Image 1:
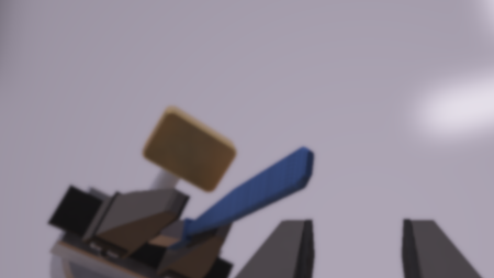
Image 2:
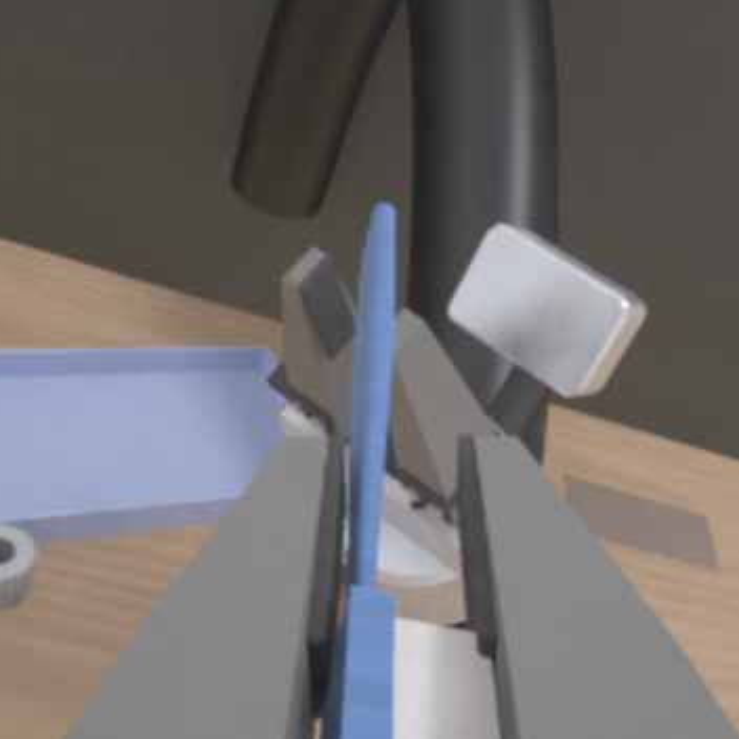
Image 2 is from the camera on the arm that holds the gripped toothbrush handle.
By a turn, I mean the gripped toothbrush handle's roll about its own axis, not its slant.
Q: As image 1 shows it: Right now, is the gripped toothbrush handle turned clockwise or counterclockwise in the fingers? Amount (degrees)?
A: counterclockwise, 14.8°
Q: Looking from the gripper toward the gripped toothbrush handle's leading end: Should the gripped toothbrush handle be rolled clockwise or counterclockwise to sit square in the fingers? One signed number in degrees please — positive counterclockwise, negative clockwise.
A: +14.8
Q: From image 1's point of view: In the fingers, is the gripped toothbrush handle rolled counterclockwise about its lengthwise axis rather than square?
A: yes
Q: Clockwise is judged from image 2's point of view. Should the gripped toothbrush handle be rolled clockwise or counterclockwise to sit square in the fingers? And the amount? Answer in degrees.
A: counterclockwise, 14.8°
